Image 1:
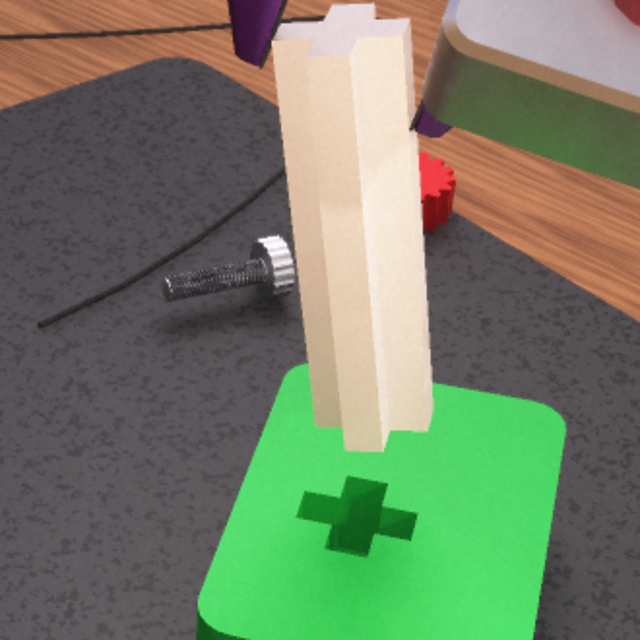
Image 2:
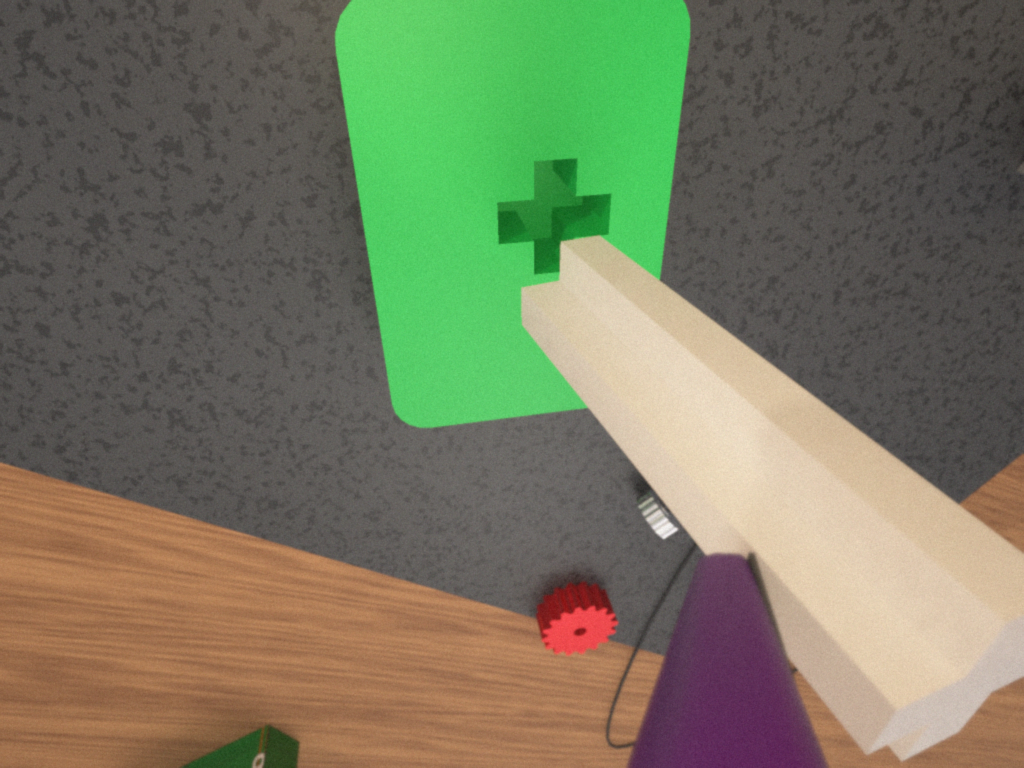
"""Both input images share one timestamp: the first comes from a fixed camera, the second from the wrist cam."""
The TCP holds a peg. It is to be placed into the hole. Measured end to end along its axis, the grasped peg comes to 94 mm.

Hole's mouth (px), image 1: (356, 515)
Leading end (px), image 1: (374, 418)
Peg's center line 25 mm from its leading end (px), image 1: (366, 327)
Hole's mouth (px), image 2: (554, 219)
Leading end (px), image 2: (577, 295)
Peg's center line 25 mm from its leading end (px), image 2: (634, 351)
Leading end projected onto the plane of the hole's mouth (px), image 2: (553, 257)
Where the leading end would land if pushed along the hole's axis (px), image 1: (364, 489)

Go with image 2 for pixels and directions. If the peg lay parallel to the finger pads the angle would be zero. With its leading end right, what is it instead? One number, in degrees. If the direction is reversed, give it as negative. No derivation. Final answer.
-25.4

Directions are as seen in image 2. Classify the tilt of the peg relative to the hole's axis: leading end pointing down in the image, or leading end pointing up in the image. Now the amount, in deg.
1.0° up

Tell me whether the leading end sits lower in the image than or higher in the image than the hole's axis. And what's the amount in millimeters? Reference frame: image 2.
9.8 mm lower

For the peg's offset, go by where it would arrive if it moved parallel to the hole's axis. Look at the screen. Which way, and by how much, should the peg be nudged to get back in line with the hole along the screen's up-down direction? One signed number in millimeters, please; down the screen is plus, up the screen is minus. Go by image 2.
-9.8 mm

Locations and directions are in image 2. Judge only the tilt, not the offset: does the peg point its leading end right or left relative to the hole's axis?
Left
